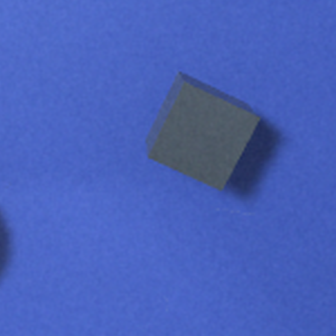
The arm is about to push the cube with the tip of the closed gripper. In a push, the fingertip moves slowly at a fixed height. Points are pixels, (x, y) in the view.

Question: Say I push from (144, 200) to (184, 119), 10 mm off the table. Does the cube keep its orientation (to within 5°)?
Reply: No
